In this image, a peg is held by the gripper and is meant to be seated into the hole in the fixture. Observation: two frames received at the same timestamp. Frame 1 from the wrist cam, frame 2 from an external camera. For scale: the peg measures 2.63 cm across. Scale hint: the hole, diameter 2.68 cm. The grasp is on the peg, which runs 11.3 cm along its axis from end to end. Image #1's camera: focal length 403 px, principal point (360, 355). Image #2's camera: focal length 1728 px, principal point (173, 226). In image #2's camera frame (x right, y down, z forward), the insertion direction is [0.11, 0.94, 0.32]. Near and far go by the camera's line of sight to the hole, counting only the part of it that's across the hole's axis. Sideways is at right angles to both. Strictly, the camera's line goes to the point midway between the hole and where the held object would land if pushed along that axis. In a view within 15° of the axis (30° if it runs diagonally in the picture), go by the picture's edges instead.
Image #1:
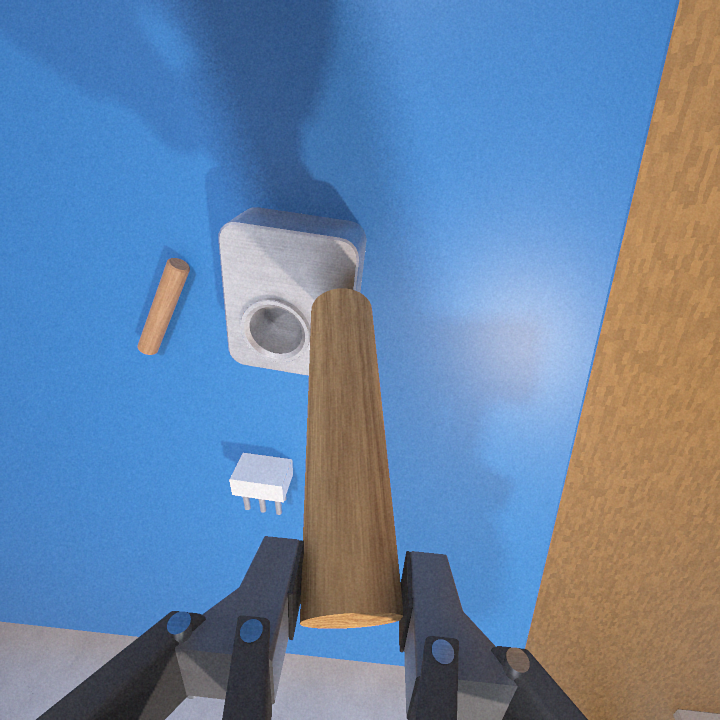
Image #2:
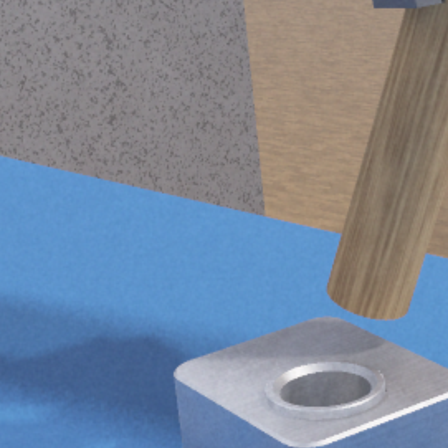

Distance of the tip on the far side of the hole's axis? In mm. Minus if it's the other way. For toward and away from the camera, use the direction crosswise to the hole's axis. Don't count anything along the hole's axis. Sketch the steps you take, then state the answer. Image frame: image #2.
Image #2: tip at (367, 298), hole at (324, 383)
Image #1: tip at (341, 311), hole at (274, 333)
Let g be the gap along the axis, d the offset away from image #2's camera, and s the offset to the right in image #2
s ≈ 15.0 mm
In image #2 it looks 25.3 mm out along the axis: 0.91 g + 0.42 d - 0.01 s = 25.3
In image #1 it looks -22.9 mm out along the axis: 0.59 g - 0.81 d + 0.1 s = -22.9
Solving: g = 10.5 mm, d = 37.8 mm
So: 37.8
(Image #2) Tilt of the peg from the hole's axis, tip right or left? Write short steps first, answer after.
Tip at (367, 298)
50 mm back along its center line: (410, 153)
If it were straight, that would be at (354, 144)
The difference has a component of 54.0 px right
At about 3.36 px/mm, that's 54.0 / 3.36 = 16.1 mm
Its rear end leans asin(16.1 / 50) = 19° that way, so its tip points left
So: Left
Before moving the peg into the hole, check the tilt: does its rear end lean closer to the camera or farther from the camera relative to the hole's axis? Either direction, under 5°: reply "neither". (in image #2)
Closer
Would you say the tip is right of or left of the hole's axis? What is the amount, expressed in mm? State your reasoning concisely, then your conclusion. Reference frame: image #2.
Tip at (367, 298), hole at (324, 383)
Gap along the axis ≈ 10.6 mm
Pushed straight in, it lands at (370, 329)
Its miss has a component of 49.8 px right
Scale that way ≈ 3.32 px/mm
Offset = 49.8 / 3.32 = 15.0 mm
So: Right, 15.0 mm
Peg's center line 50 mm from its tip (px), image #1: (345, 410)
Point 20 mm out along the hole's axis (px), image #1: (260, 355)
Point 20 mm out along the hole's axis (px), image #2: (318, 320)
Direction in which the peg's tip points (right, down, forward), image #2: [-0.21, 0.88, 0.43]
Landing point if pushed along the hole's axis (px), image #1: (345, 301)
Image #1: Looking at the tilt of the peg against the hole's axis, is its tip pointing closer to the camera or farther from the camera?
Closer
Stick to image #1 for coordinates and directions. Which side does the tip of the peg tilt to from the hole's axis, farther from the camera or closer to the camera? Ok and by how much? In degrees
Closer, 10°
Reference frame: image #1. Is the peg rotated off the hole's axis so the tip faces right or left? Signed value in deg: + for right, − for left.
-17
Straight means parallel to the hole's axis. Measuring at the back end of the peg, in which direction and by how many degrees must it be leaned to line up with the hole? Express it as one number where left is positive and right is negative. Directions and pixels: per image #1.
+17°
